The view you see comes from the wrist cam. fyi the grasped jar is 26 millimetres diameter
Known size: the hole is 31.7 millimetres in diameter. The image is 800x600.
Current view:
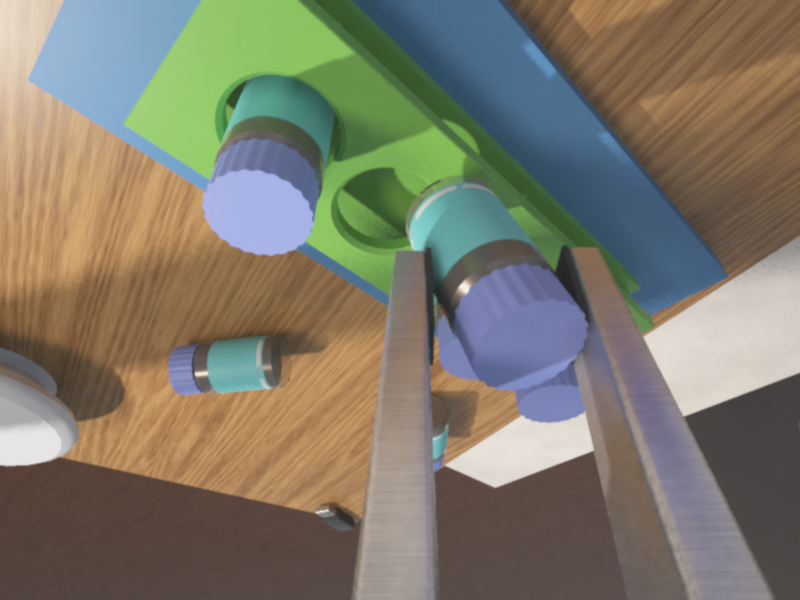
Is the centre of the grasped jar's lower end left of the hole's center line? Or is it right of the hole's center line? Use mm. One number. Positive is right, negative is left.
17.9
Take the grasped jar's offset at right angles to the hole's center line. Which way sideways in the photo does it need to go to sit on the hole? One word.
left
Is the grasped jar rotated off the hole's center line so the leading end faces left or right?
Left
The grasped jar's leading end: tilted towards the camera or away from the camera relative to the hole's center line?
Away
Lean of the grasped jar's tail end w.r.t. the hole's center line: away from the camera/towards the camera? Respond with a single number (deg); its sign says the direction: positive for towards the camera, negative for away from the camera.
9
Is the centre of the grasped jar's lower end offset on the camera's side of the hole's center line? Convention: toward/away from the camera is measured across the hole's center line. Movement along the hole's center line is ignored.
Yes
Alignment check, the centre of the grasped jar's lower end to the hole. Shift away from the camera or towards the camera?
Away
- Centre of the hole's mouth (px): (387, 214)
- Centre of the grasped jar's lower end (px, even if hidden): (449, 215)
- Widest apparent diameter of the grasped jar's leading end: 80 px
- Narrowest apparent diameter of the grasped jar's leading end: 65 px
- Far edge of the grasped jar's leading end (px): (450, 248)
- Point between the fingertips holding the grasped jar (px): (493, 269)
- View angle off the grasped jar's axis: 35 degrees
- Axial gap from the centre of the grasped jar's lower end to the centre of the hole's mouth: 12.3 mm
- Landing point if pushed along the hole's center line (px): (447, 188)
